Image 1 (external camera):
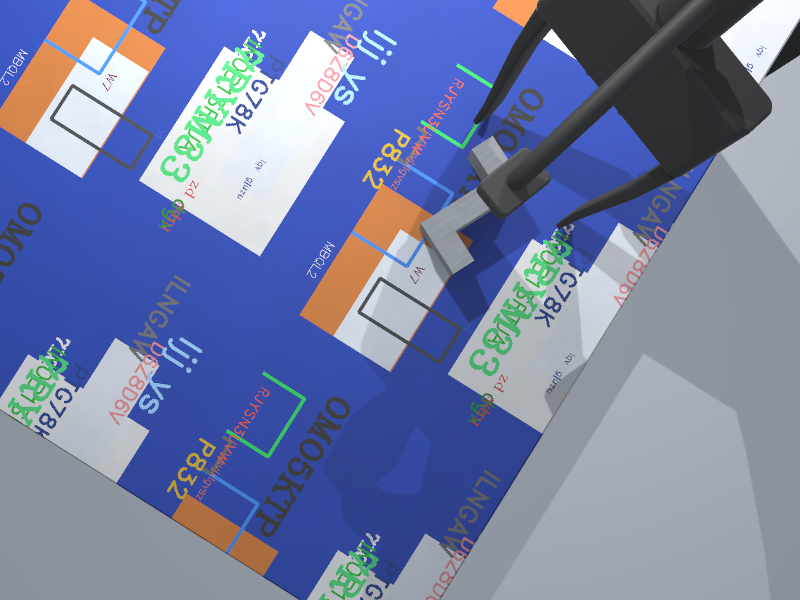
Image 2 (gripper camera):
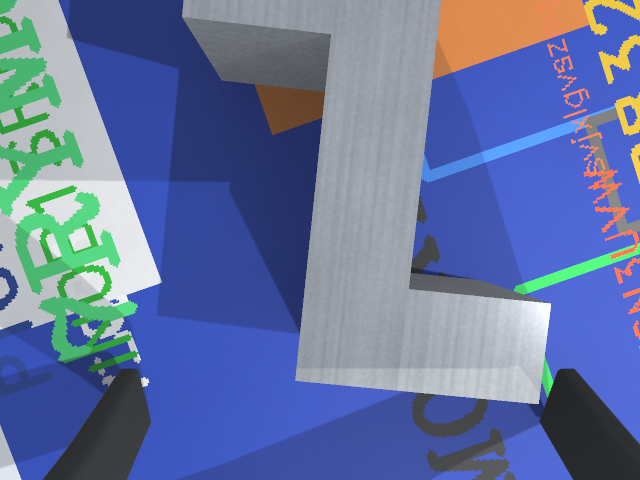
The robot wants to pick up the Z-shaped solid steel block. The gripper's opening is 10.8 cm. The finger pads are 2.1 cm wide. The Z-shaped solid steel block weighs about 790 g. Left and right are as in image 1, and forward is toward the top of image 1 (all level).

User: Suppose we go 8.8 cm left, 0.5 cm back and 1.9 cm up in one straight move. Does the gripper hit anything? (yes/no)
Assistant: yes
